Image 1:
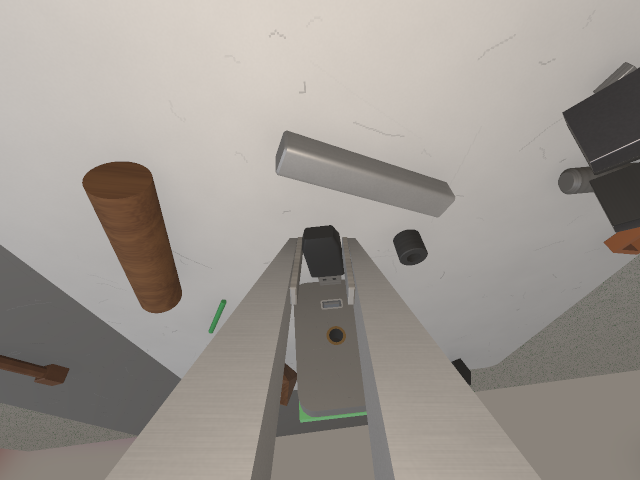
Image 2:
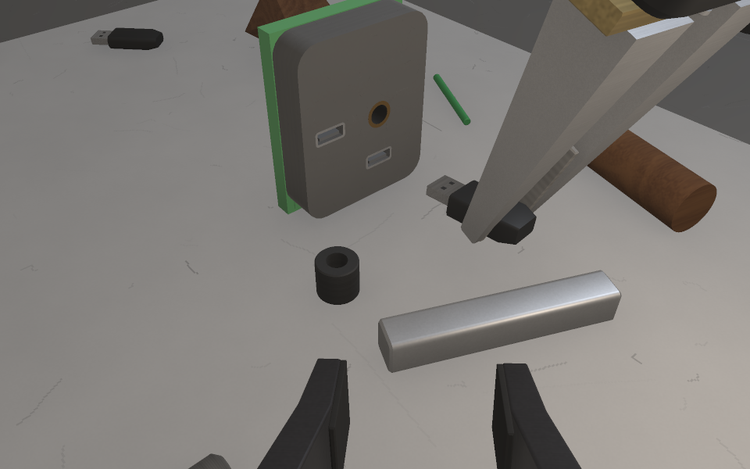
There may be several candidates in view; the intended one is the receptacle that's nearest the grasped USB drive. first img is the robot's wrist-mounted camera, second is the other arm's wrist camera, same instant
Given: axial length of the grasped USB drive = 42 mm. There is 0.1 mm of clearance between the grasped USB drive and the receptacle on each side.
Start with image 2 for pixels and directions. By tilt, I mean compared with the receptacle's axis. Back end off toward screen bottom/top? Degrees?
Toward screen top, 6°

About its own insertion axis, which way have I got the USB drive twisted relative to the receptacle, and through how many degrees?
Clockwise, through 6 degrees.

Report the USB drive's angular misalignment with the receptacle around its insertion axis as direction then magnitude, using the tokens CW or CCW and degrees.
CW 6

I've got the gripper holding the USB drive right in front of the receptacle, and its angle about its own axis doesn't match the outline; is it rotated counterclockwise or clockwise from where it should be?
It's rotated 6° clockwise from where it should be.

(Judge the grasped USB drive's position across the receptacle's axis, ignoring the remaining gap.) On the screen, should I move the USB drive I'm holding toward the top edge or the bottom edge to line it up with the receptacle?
bottom

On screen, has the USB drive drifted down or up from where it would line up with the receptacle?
Up

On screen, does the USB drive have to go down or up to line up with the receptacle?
Down

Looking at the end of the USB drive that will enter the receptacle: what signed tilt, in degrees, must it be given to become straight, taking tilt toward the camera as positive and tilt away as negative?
-7°

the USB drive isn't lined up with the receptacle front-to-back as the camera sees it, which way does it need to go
back, away from the camera

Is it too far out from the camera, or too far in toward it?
Too far in toward the camera, 1.2 mm.
